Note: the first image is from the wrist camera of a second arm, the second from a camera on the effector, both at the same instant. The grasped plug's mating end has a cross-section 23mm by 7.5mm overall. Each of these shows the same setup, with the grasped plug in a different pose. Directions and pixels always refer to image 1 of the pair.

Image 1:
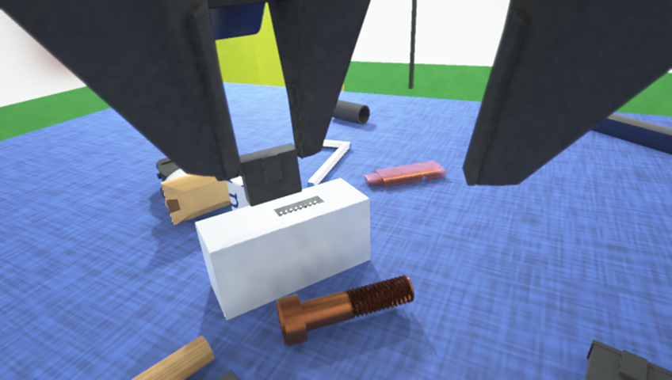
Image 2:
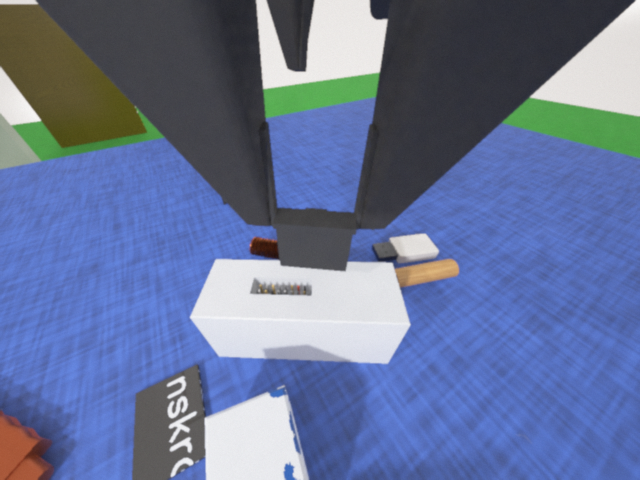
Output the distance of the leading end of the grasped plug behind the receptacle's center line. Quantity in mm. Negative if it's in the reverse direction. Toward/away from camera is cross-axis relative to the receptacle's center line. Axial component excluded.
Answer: -7.7
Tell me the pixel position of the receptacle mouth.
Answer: [299, 205]
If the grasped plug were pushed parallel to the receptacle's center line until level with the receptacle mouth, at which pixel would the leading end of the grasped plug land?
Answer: [277, 217]
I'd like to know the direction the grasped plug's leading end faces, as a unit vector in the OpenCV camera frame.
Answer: [0.08, 0.88, 0.47]

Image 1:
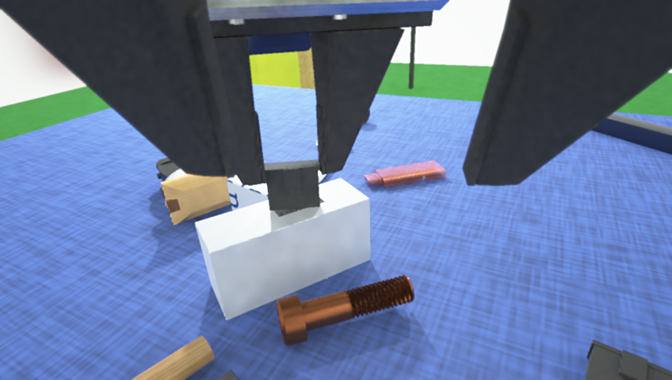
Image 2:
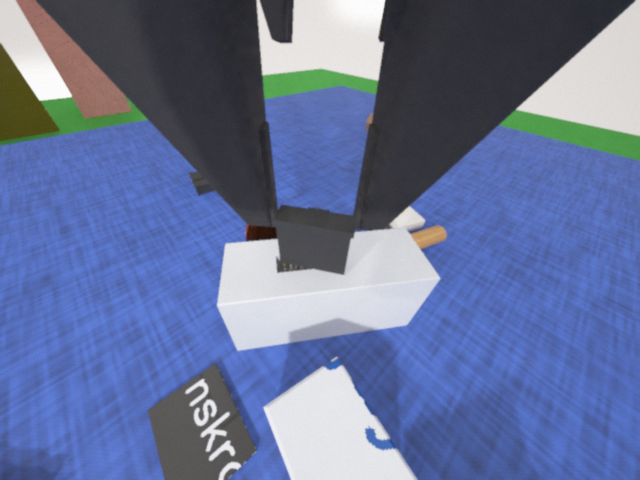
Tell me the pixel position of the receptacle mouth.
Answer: [299, 205]
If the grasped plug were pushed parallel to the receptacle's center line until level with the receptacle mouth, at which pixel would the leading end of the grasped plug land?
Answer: [294, 206]
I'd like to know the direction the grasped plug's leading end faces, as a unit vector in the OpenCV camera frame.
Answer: [0.02, 0.89, 0.46]

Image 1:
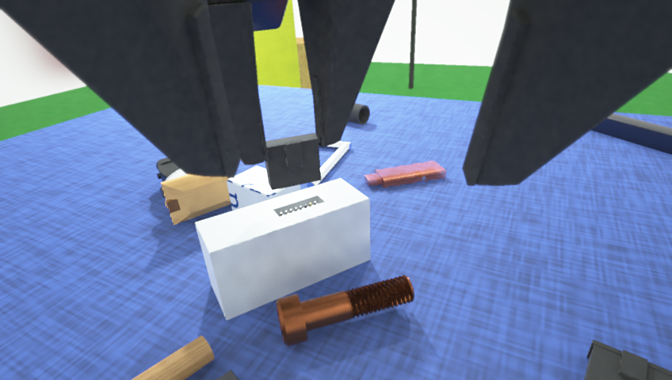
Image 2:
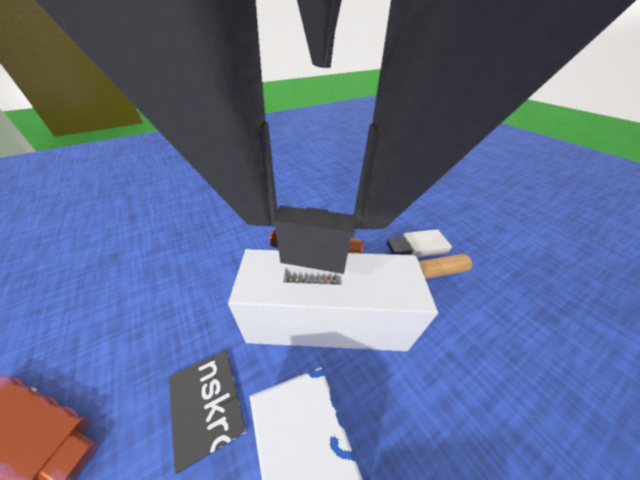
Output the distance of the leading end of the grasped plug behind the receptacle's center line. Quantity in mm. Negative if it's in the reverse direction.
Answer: 1.8
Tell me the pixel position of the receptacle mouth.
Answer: [299, 205]
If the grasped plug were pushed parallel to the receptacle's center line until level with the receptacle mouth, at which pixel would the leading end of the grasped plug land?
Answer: [297, 203]
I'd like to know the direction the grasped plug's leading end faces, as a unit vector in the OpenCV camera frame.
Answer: [0.05, 0.88, 0.47]

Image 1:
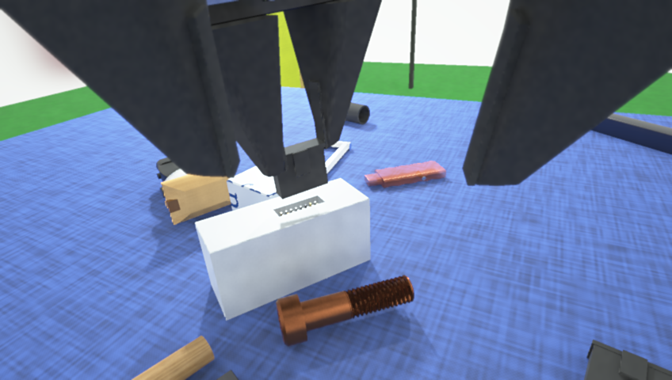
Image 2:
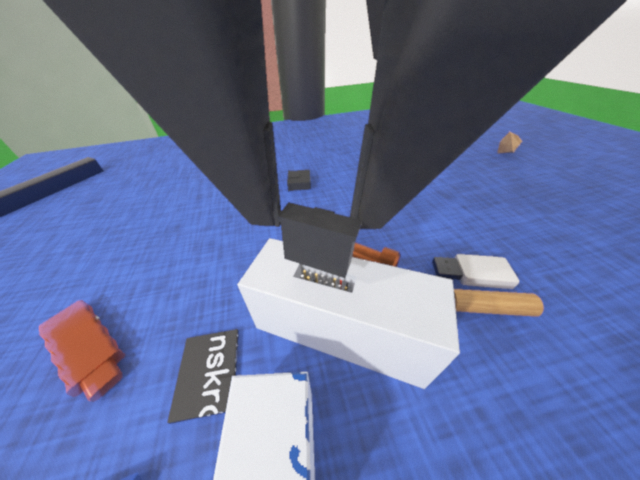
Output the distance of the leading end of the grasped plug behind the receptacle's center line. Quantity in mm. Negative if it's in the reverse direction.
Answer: 1.1
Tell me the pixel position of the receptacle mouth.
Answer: [299, 205]
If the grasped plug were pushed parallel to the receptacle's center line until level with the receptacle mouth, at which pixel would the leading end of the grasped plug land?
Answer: [304, 203]
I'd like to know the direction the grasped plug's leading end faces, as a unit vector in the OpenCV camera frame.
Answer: [0.10, 0.86, 0.50]

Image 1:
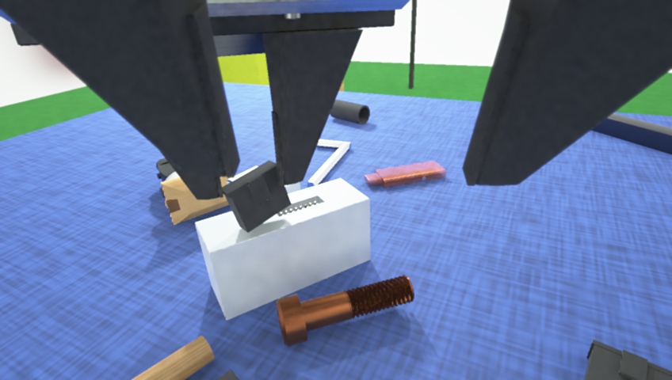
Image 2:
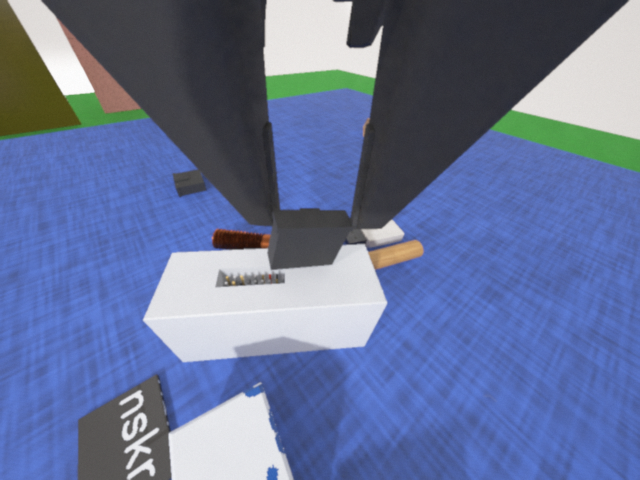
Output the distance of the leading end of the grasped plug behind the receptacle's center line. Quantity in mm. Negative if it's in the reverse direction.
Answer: -9.6
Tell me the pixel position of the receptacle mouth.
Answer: [299, 205]
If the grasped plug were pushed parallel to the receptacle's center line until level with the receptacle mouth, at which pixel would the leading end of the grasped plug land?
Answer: [267, 221]
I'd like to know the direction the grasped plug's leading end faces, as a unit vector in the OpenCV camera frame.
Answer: [0.24, 0.82, 0.51]
